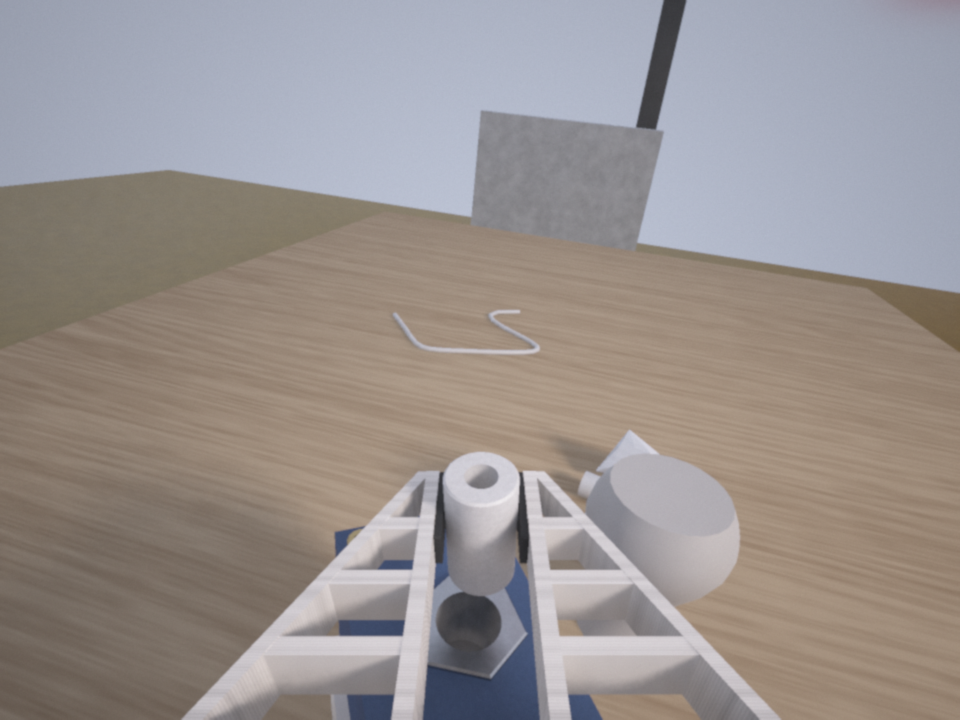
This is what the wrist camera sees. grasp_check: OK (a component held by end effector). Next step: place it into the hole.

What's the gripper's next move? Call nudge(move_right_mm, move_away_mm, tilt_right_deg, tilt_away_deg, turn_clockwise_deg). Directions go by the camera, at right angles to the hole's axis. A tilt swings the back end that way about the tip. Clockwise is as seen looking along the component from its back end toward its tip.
nudge(-1.0, -2.1, 5, 5, 0)
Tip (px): (481, 565)
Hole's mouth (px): (468, 619)
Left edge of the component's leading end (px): (448, 562)
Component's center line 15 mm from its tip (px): (481, 511)
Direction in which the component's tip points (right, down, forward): [0.00, 0.85, 0.53]
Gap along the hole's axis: 13 mm
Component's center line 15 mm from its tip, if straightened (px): (489, 506)
